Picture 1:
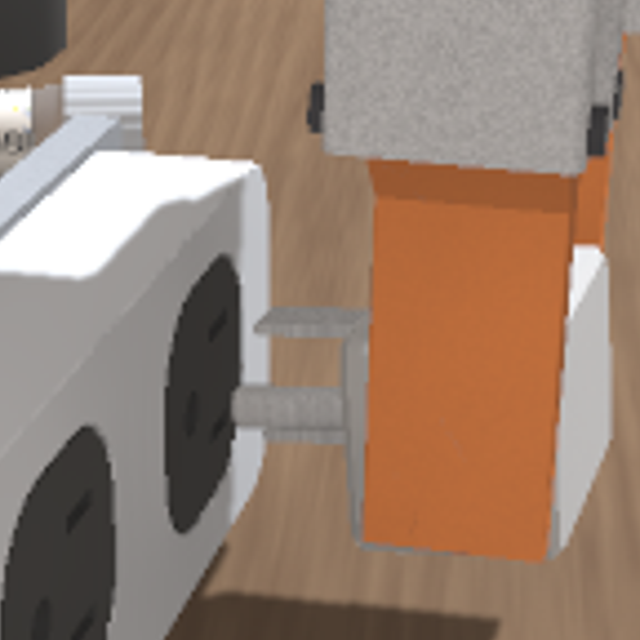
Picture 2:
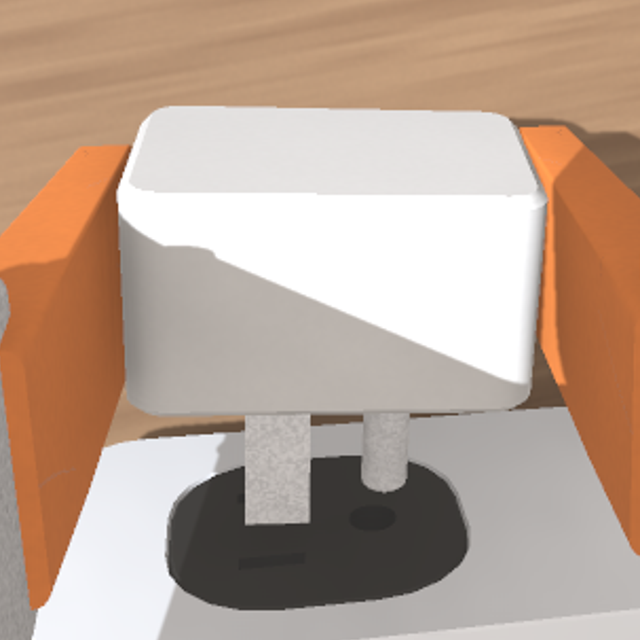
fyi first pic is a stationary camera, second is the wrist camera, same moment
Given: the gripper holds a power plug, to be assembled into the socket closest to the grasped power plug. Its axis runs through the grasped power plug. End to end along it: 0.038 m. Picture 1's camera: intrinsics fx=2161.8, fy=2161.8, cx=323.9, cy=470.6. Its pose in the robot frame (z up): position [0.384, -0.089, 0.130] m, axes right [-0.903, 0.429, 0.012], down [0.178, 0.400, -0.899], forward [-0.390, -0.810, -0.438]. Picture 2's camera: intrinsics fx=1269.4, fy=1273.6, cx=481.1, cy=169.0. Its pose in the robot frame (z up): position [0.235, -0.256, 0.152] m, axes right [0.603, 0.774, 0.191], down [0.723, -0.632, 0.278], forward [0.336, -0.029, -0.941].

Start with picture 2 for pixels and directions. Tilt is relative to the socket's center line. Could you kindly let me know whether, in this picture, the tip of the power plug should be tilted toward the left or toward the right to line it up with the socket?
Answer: The tip should be tilted toward the right.

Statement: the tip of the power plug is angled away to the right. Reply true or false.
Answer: false

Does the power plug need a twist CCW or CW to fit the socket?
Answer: It needs a 3.7° twist CCW.

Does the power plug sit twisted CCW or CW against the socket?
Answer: It sits twisted 3.7° CW.

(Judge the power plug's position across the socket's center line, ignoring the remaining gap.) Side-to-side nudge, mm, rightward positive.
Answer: -1 mm

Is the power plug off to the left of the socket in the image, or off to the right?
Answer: It's off to the right.

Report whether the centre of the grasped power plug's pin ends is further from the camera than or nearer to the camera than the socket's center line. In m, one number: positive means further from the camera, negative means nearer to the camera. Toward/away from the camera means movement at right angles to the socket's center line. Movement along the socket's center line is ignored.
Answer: -0.002

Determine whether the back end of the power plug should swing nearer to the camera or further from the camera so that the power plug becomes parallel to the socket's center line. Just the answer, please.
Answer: further

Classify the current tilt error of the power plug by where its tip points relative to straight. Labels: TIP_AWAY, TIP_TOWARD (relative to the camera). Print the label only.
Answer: TIP_AWAY
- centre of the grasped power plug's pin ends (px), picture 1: [252, 388]
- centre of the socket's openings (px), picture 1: [206, 393]
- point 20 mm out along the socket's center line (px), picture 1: [378, 412]
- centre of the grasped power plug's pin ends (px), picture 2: [328, 482]
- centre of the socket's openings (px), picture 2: [318, 522]
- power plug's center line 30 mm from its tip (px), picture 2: [334, 222]
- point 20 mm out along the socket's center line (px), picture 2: [314, 351]
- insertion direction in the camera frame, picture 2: [-0.01, 0.96, 0.28]
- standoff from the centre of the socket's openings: 0.006 m
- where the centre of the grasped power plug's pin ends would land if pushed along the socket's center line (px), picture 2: [329, 530]
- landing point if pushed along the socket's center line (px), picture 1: [203, 383]

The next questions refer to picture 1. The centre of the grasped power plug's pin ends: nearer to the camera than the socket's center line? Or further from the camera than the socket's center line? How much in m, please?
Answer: nearer, 0.002 m
